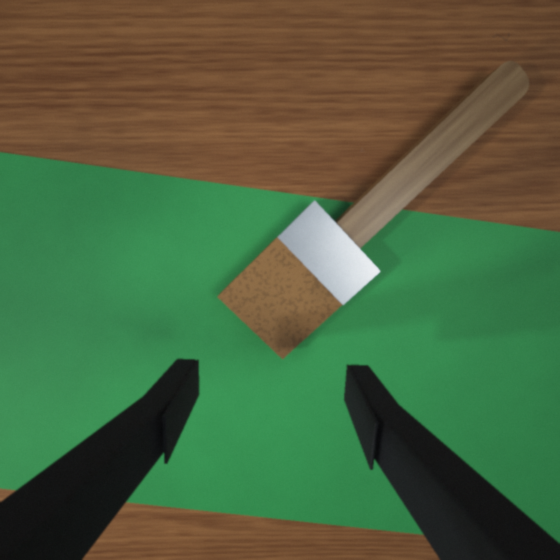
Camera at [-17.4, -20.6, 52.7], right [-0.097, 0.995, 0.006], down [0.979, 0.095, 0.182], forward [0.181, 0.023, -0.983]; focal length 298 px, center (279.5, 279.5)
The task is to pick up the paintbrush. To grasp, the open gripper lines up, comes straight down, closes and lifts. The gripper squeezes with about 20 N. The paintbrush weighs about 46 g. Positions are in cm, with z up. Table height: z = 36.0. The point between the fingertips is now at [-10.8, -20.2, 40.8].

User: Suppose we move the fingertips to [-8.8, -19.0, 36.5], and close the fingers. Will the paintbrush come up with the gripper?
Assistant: No

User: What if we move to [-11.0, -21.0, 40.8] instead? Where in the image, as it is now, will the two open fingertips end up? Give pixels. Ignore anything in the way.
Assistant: [179, 372] and [325, 377]

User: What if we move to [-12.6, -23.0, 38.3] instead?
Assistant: [156, 314] and [282, 318]

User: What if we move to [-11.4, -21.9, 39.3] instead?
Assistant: [171, 346] and [304, 351]

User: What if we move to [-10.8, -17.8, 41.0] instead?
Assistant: [253, 384] and [400, 389]

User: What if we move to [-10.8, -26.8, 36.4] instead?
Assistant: [103, 328] and [214, 332]
